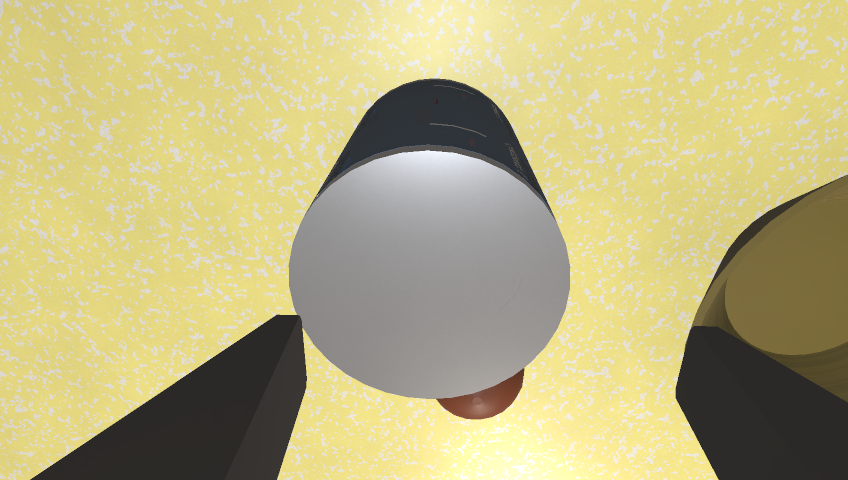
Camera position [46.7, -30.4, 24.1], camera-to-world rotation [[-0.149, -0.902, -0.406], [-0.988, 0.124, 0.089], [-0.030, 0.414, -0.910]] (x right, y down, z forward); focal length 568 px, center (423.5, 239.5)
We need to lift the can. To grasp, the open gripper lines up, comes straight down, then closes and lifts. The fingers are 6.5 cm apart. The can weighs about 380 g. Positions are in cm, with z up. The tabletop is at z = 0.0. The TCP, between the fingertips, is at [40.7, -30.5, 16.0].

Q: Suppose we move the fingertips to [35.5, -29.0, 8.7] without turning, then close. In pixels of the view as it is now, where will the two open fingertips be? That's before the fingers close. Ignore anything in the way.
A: [346, 356] and [544, 361]

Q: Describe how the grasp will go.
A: It slips out as the fingers close.
